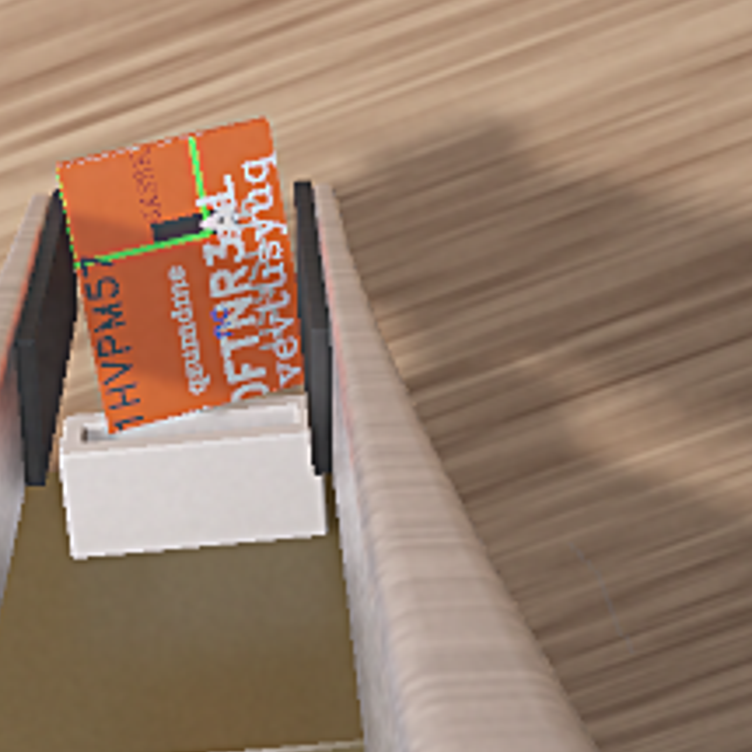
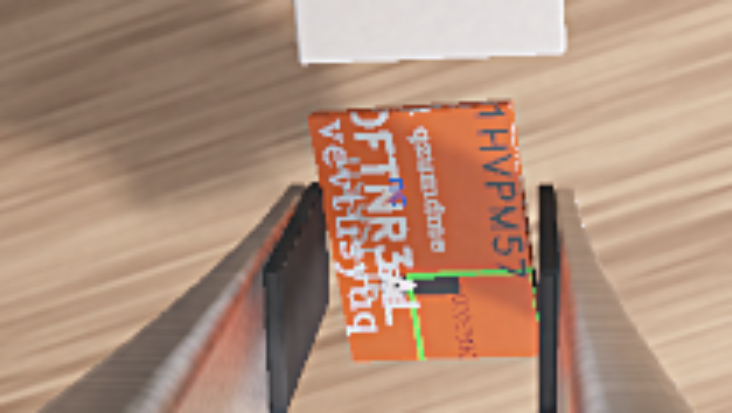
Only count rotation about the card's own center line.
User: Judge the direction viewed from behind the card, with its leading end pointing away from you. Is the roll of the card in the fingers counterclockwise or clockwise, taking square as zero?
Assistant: Counterclockwise
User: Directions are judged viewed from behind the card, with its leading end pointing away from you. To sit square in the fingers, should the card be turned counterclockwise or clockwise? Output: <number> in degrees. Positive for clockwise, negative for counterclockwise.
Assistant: 11
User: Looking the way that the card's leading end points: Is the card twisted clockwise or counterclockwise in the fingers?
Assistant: Counterclockwise
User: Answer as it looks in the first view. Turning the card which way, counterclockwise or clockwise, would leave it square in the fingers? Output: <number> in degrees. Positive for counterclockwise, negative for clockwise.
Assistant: -11
